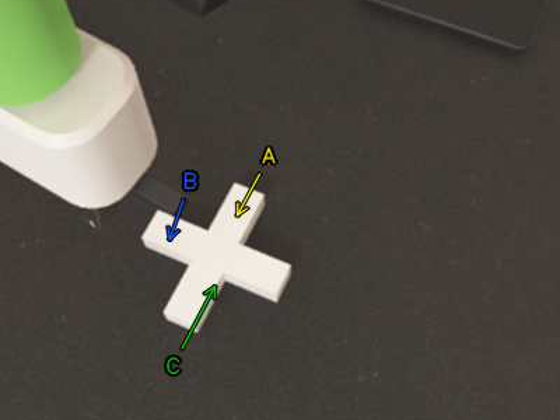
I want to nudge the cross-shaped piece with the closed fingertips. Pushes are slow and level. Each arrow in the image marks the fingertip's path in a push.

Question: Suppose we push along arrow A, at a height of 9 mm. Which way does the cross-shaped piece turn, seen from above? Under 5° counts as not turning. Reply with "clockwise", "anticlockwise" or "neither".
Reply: neither
